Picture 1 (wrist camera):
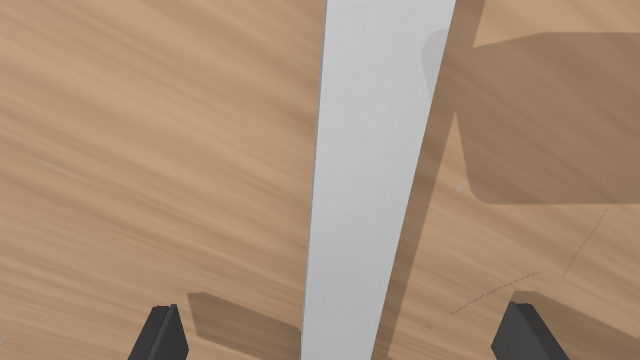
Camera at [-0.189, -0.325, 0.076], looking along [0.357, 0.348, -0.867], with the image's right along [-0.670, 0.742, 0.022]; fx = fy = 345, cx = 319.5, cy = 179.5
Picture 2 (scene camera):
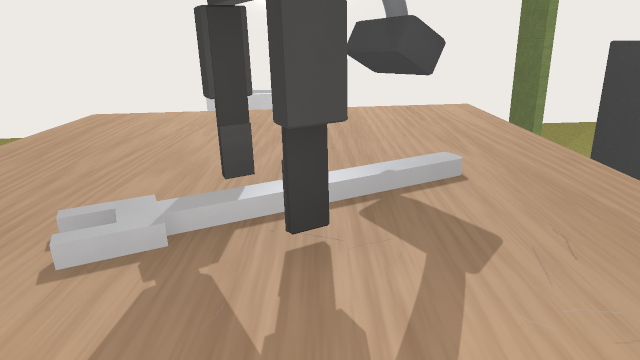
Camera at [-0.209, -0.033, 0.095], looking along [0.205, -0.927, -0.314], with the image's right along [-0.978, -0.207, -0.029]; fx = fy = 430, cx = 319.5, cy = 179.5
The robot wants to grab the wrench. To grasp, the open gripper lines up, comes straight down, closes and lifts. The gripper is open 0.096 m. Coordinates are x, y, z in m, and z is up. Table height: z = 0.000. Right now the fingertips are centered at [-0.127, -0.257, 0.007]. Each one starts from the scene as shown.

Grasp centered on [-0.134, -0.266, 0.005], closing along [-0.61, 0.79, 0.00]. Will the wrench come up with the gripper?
Yes

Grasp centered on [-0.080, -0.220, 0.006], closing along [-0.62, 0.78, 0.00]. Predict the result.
It swings in the fingers, since they grip too far from its center of mass.

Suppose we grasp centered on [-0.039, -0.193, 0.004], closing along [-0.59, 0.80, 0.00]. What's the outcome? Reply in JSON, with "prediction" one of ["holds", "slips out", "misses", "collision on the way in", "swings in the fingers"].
{"prediction": "swings in the fingers"}
